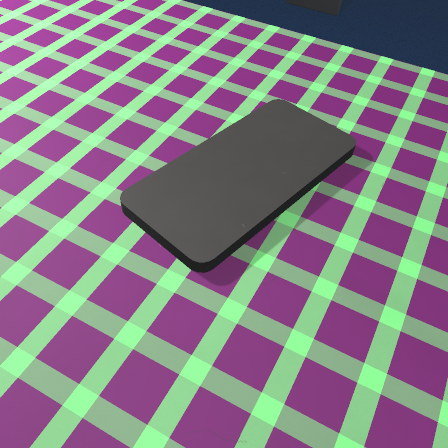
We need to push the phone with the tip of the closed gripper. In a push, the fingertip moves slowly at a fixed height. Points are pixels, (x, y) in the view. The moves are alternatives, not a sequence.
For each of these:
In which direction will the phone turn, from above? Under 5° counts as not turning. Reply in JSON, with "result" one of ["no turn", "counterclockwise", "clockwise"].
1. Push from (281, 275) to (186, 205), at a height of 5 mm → {"result": "clockwise"}
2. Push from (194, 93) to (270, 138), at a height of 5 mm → {"result": "clockwise"}
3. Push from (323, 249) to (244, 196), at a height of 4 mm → {"result": "clockwise"}
